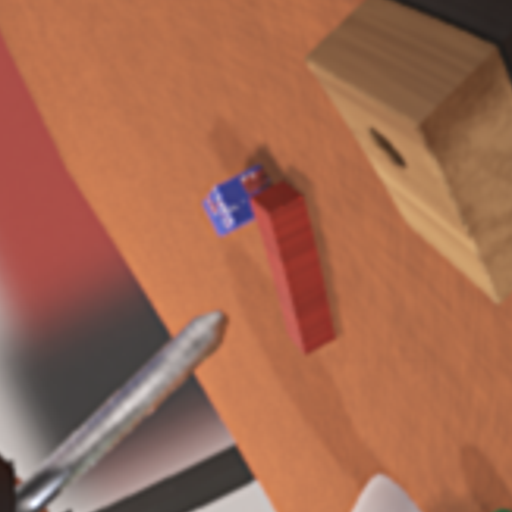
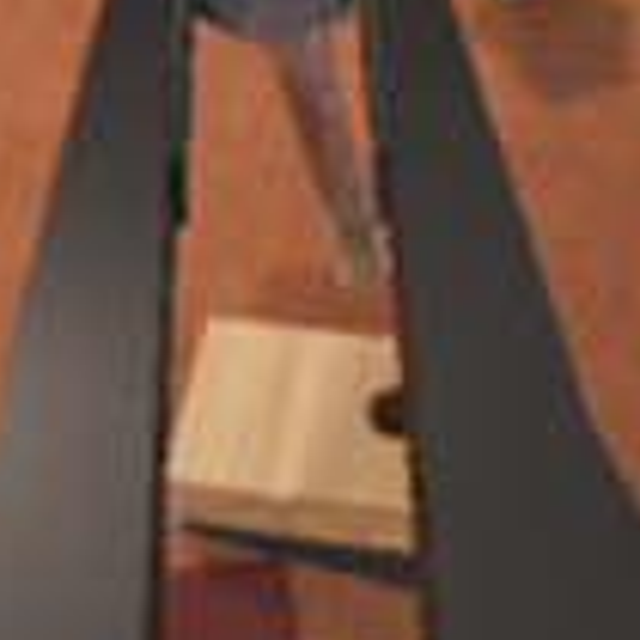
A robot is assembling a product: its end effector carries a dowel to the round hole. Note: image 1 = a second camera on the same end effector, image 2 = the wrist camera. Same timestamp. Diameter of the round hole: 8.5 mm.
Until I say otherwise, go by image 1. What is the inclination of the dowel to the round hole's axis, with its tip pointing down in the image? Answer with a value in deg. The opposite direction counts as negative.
-3
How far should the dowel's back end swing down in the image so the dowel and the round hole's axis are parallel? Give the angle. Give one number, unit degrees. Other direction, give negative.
-3
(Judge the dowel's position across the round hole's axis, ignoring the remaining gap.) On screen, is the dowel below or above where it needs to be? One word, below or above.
below
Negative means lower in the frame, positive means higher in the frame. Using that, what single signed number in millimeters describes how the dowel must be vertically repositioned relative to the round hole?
+1.9 mm
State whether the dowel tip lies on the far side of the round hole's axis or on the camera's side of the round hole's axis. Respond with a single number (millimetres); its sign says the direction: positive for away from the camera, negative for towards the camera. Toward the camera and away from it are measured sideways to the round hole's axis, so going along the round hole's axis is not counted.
+0.8
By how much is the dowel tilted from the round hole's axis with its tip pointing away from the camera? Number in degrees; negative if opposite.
-5
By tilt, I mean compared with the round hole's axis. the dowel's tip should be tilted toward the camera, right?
no
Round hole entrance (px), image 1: (387, 149)
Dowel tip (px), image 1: (224, 314)
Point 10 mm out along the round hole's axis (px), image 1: (342, 191)
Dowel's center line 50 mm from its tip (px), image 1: (26, 501)
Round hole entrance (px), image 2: (398, 411)
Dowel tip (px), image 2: (367, 283)
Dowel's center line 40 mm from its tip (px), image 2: (304, 68)
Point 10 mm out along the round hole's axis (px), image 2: (395, 380)
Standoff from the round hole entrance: 37.2 mm
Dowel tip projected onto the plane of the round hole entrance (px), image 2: (384, 414)
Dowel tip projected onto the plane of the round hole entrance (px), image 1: (394, 159)
